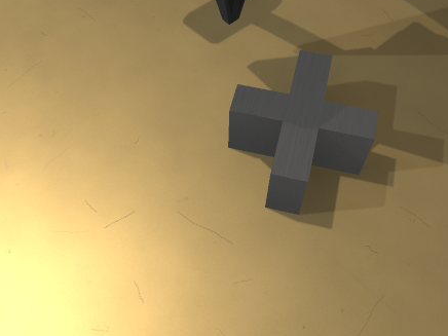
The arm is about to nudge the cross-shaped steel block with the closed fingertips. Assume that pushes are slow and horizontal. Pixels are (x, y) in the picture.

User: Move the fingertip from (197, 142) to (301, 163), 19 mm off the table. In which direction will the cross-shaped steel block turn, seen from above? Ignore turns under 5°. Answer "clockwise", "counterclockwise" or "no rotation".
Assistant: counterclockwise
